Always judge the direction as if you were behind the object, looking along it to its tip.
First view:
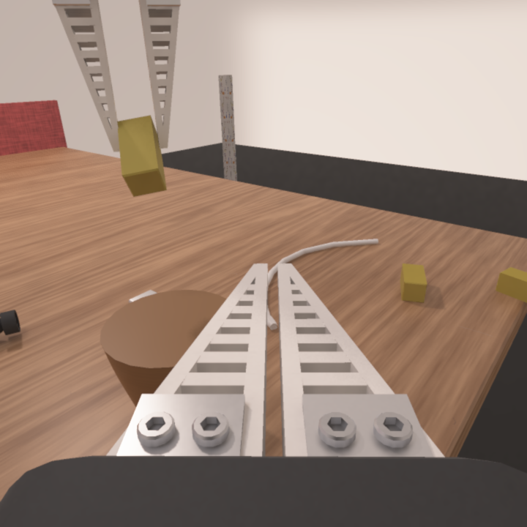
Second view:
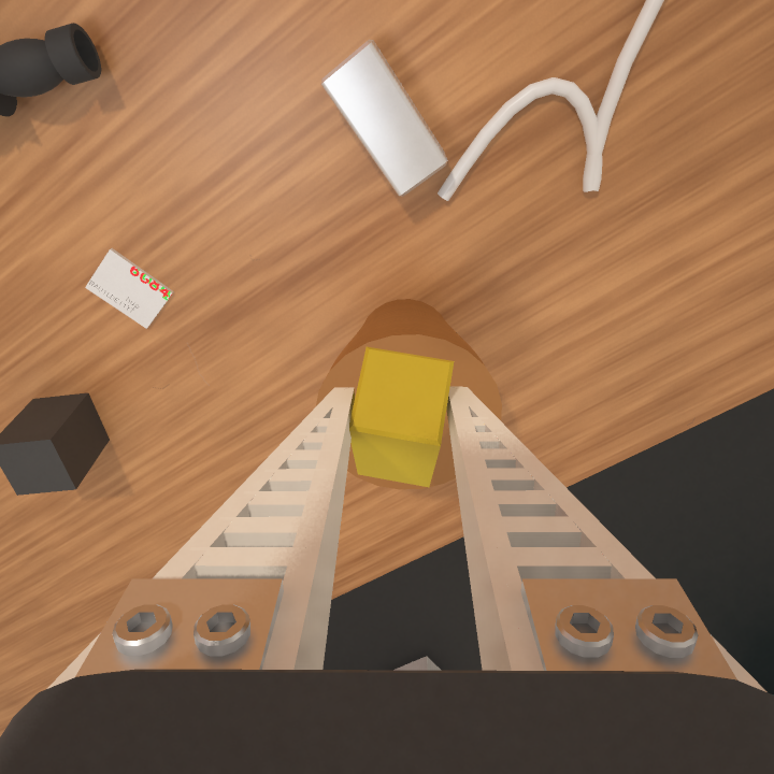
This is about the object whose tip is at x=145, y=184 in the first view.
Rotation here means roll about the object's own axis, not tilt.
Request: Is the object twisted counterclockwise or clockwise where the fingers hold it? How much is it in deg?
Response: clockwise, 10.4°

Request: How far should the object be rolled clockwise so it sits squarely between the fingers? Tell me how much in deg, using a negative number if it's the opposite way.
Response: -10.4
